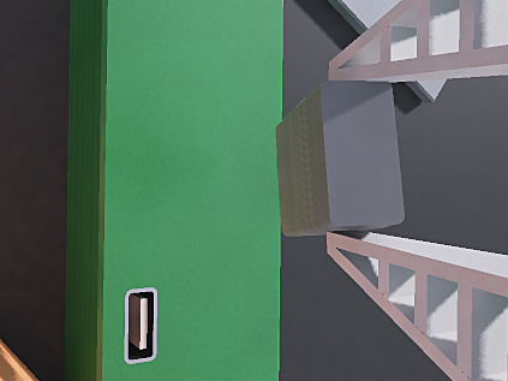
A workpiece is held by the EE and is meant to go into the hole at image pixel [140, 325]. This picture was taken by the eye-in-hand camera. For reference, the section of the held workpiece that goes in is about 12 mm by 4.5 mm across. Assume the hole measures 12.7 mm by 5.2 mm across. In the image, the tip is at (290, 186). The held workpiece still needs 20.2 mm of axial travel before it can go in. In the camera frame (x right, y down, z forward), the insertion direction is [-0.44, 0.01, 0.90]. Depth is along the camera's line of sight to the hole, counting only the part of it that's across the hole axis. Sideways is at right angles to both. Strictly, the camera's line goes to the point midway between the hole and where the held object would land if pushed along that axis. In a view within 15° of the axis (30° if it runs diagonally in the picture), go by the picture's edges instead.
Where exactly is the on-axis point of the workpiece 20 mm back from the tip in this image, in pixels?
(318, 172)
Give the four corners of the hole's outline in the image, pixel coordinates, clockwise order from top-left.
(128, 293), (153, 290), (152, 356), (127, 360)
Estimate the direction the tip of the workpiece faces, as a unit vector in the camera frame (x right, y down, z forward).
[-0.07, 0.20, 0.98]
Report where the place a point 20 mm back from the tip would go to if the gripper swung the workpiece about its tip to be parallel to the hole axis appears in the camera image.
(364, 196)
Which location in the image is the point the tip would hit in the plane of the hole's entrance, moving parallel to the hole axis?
(234, 179)
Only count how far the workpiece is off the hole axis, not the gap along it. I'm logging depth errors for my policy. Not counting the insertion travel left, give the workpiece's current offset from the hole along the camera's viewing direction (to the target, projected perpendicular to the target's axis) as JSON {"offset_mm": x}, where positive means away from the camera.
{"offset_mm": 8.7}
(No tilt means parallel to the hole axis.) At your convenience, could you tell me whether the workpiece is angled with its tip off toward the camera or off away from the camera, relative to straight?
Away
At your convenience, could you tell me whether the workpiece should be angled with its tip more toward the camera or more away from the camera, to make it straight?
Toward
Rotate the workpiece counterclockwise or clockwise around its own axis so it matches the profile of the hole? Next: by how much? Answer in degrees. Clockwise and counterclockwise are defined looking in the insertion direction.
0 degrees
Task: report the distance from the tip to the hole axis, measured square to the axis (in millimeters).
34.1
